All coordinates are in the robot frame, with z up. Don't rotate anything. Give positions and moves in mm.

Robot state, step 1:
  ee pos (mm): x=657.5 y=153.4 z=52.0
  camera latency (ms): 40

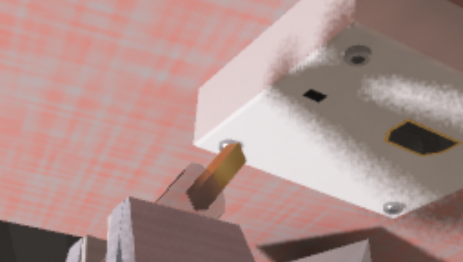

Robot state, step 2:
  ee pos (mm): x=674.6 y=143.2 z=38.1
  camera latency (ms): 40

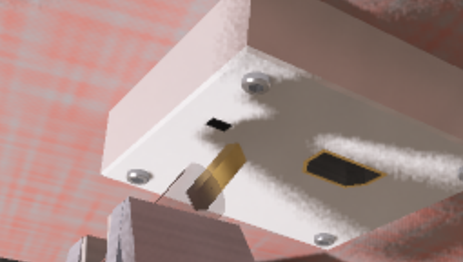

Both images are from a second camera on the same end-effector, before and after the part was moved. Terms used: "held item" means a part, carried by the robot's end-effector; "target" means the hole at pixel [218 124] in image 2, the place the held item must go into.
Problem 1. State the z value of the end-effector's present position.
38.1 mm
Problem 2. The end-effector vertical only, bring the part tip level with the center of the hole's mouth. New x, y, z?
x=674.6 y=143.2 z=34.9
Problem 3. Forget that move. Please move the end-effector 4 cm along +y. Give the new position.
x=674.6 y=183.2 z=38.1
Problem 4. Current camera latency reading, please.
40 ms
